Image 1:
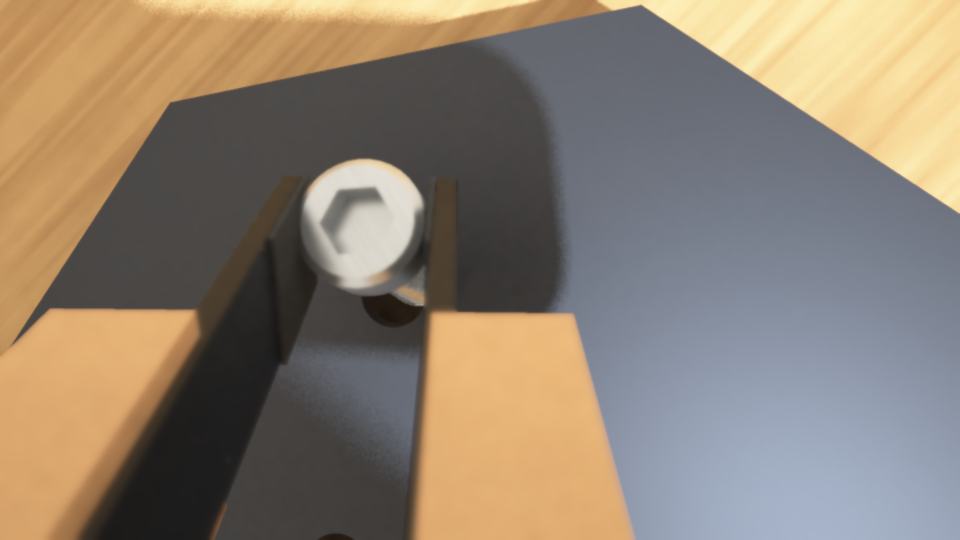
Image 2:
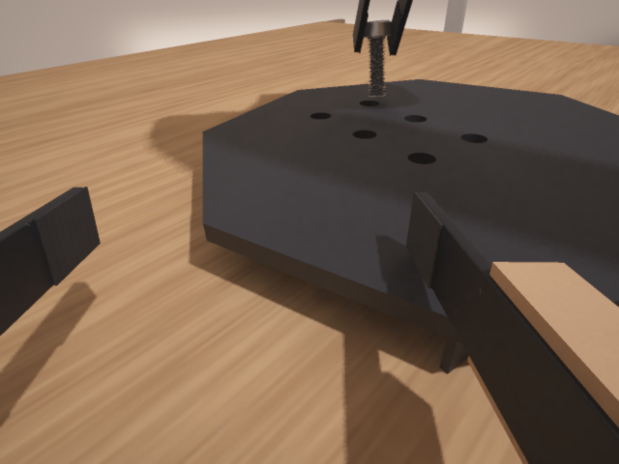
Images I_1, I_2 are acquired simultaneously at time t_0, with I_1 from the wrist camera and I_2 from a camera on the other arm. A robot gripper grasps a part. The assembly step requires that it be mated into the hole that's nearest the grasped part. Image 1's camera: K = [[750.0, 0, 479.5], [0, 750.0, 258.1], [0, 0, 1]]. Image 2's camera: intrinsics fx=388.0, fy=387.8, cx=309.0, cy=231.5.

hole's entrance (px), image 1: (393, 294)
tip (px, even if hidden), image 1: (420, 276)
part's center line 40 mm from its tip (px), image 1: (363, 226)
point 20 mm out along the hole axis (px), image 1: (371, 301)
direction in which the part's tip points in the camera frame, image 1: [0.13, 0.20, 0.97]
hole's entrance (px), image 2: (369, 103)
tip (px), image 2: (377, 96)
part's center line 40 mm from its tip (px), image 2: (376, 27)
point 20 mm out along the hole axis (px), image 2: (371, 70)
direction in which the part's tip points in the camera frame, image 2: [0.09, 0.92, 0.39]
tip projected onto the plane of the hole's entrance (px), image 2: (377, 101)
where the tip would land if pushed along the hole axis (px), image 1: (422, 275)
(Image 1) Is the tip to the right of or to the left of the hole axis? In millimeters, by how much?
right, 5.9 mm
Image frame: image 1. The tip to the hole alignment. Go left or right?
left
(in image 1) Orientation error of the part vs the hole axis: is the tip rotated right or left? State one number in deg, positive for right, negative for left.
3
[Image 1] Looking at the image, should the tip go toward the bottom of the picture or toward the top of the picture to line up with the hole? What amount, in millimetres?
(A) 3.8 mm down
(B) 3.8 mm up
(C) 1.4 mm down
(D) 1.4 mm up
A
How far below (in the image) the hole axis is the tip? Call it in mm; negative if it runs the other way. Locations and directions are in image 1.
-3.8
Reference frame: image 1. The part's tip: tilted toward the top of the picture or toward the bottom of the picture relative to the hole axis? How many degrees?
down, 12°
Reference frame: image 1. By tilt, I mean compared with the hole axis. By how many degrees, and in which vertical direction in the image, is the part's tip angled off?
12° down
